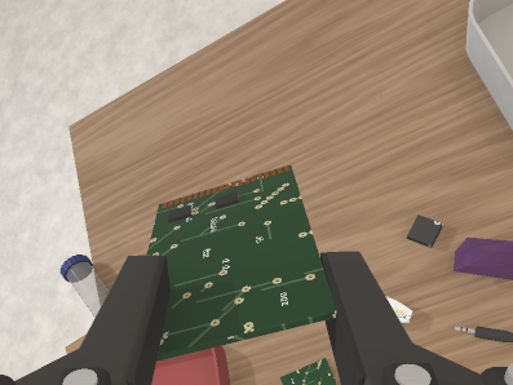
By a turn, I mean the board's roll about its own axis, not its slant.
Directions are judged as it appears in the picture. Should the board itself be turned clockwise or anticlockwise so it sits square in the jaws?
clockwise

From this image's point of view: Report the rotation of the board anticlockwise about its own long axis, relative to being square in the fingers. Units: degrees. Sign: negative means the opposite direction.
16
